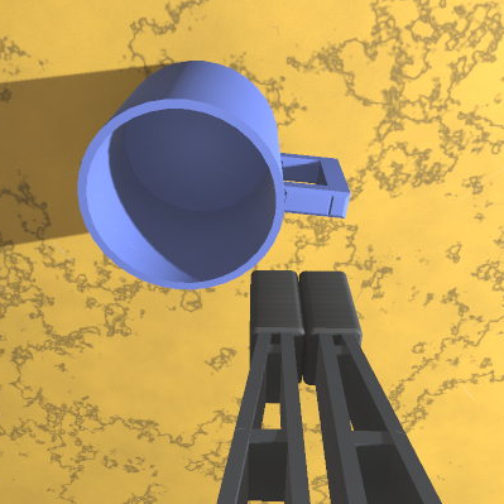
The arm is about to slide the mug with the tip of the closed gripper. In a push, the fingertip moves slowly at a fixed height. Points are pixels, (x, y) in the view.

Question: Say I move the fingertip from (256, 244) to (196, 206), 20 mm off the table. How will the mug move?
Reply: It slides, and turns clockwise by about 30° (seen from above).
